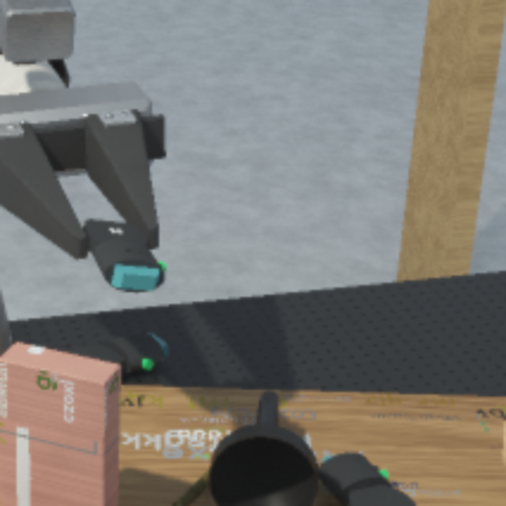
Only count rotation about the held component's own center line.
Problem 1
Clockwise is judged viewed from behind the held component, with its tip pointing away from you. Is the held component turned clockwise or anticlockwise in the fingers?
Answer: anticlockwise
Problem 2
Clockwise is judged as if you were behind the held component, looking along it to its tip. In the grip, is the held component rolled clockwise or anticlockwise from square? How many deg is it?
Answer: 14 deg anticlockwise
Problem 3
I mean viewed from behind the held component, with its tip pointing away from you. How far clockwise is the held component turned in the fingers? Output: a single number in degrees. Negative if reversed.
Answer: -14
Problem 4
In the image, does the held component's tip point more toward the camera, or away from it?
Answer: toward
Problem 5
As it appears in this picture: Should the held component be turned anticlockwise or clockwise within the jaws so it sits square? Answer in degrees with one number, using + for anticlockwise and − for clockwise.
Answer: +14
